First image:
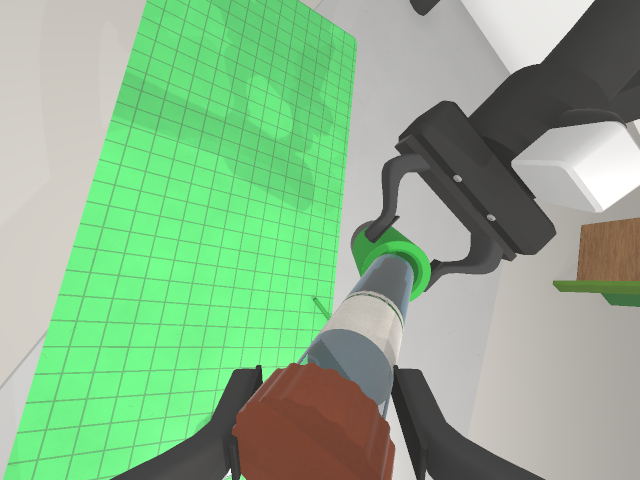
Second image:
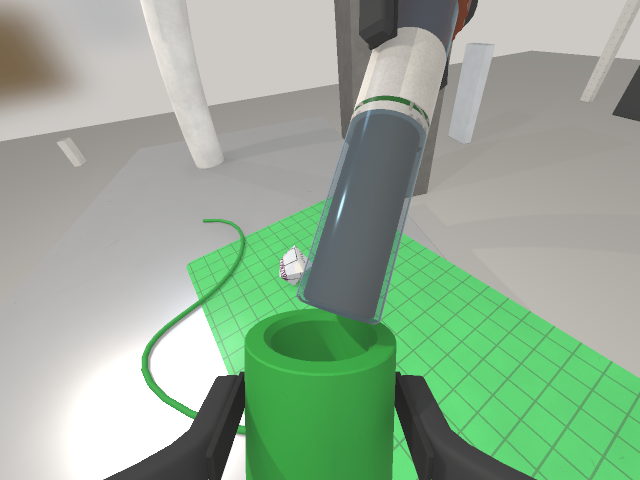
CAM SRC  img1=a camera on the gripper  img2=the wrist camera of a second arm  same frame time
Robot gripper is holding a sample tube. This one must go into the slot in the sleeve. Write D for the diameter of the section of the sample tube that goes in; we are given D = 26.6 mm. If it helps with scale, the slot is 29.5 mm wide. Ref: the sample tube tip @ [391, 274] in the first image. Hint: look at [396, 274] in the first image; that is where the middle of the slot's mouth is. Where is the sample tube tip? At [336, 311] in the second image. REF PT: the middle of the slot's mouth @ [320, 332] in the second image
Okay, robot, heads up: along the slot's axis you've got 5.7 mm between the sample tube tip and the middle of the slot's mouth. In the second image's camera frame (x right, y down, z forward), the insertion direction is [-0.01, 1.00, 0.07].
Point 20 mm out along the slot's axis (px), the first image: [405, 287]
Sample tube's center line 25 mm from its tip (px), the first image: [384, 289]
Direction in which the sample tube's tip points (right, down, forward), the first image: [0.38, -0.19, 0.90]
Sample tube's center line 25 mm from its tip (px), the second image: [358, 234]
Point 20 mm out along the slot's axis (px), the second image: [321, 266]
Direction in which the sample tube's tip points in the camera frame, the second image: [-0.29, 0.94, -0.17]
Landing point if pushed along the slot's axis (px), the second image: [336, 329]
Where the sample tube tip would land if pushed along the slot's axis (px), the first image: [388, 271]
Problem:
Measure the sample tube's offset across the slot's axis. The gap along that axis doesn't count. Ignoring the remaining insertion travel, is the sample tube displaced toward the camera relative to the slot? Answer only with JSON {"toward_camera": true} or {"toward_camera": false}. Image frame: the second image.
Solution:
{"toward_camera": false}
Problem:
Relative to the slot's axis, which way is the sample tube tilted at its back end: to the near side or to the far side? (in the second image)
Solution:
Far side
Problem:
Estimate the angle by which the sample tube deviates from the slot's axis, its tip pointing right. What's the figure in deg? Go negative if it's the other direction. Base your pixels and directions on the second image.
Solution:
-16
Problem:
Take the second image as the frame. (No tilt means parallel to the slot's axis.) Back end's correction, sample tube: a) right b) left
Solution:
b
